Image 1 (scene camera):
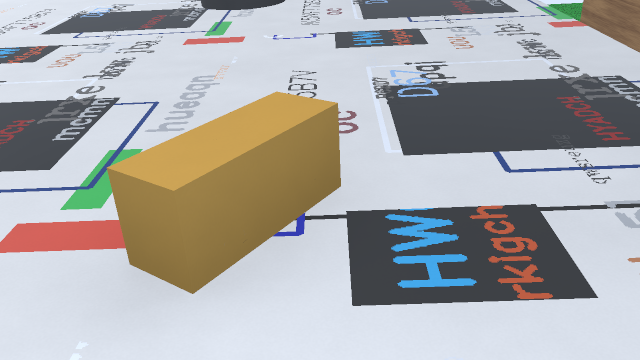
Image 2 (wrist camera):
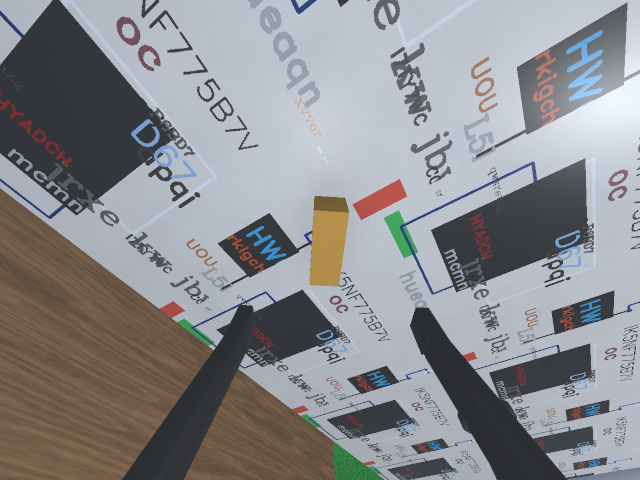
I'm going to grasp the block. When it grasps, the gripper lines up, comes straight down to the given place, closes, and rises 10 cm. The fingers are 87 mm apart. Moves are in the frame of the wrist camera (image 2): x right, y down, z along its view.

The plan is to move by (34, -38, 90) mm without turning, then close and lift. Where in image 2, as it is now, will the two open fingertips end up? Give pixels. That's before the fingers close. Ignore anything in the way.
(317, 243) and (411, 244)

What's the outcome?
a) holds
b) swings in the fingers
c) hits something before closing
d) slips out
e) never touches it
c
